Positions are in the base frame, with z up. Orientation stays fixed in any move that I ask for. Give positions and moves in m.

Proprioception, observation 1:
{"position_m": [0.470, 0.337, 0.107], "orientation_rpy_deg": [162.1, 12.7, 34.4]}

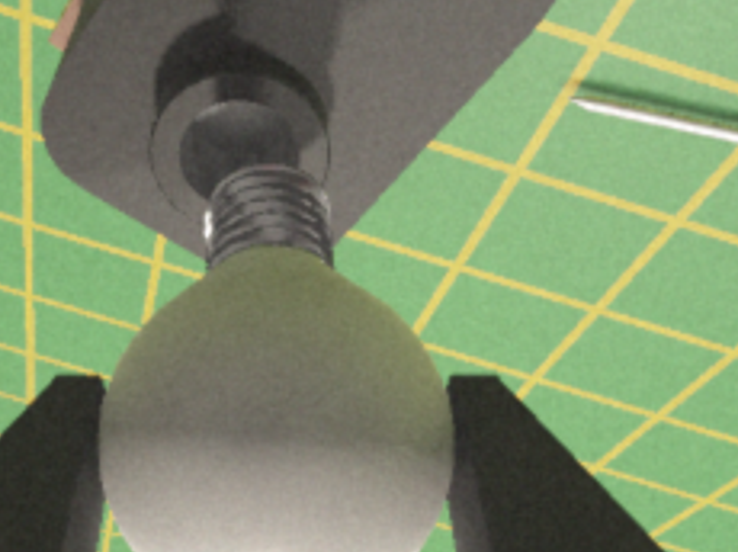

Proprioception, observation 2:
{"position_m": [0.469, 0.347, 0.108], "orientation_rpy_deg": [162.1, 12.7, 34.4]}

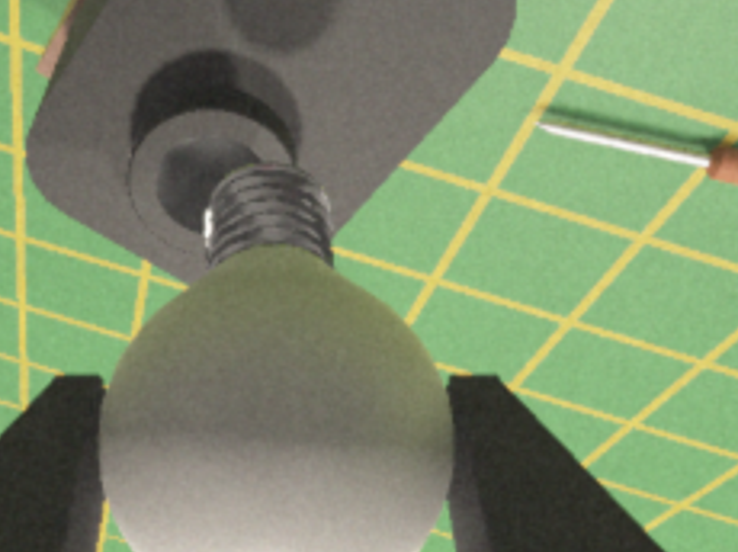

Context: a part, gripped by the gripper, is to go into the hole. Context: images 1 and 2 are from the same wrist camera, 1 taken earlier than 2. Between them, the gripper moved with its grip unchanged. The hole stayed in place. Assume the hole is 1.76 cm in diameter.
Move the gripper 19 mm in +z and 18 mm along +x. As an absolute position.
[0.487, 0.347, 0.127]
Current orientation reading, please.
[162.1, 12.7, 34.4]
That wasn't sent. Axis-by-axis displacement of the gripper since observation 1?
[-0.001, 0.010, 0.001]
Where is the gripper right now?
[0.469, 0.347, 0.108]
